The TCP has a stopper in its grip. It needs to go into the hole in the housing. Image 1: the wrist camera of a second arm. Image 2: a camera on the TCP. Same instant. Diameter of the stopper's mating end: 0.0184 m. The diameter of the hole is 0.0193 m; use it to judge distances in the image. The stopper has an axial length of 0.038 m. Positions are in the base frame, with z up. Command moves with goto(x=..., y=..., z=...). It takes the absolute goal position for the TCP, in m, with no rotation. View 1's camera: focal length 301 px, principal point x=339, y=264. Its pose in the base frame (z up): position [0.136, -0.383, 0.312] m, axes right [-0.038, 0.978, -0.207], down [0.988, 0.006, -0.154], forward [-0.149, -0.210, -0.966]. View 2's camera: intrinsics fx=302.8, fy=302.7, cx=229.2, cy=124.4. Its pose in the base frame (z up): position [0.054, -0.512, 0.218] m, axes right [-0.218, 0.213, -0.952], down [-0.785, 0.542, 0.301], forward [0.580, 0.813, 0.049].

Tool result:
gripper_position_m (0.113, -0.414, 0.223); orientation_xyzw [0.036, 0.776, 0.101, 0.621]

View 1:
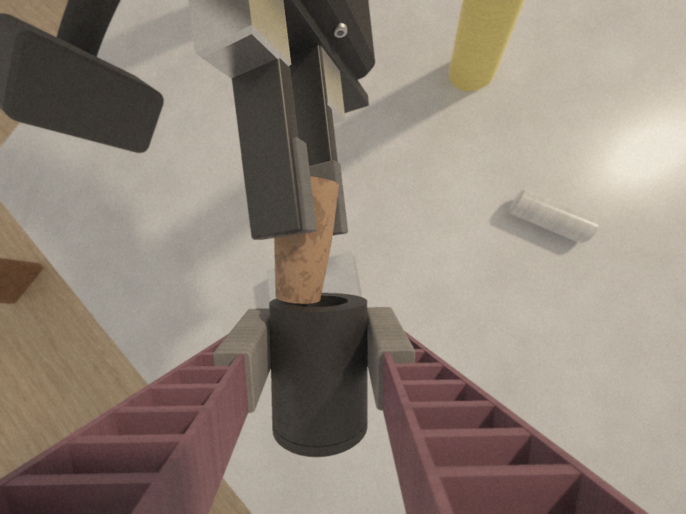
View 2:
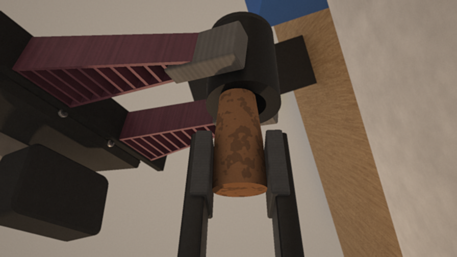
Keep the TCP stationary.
goto(x=0.113, y=-0.414, z=0.223)
